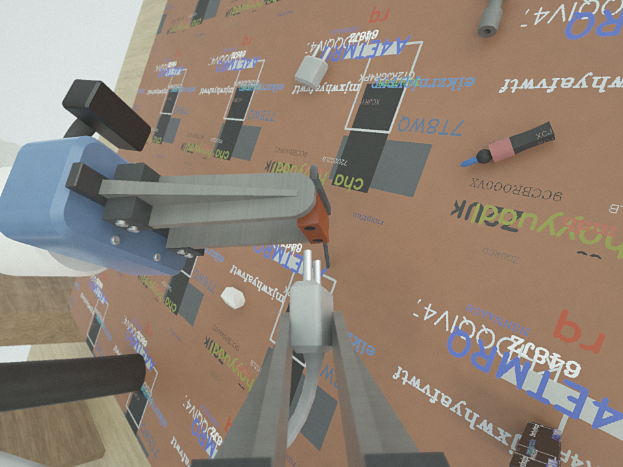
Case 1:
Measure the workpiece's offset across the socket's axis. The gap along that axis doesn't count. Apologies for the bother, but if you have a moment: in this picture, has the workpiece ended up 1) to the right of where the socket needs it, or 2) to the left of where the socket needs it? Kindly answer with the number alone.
2
